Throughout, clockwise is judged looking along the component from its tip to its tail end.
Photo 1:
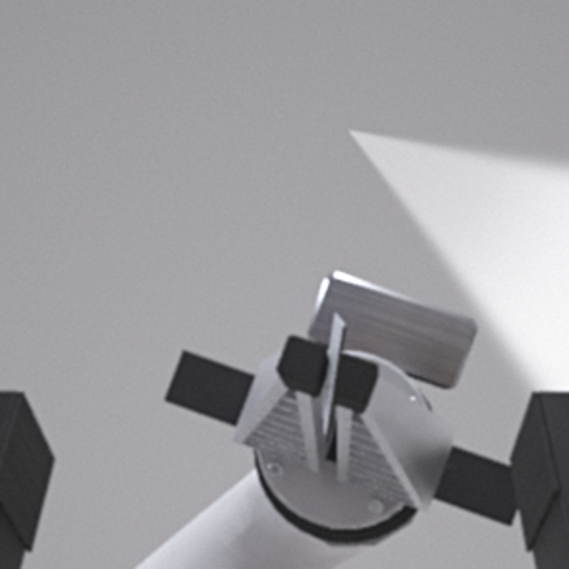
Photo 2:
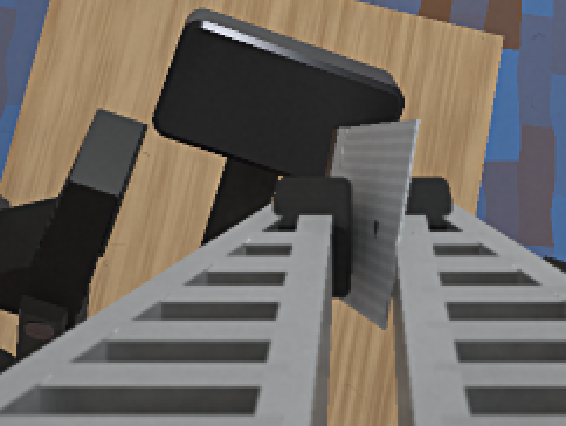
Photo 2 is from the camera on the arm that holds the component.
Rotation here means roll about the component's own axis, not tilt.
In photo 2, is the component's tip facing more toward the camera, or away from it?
Away
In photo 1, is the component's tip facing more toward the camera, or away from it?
Toward
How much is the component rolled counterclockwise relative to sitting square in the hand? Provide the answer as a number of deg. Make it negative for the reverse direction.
9.6
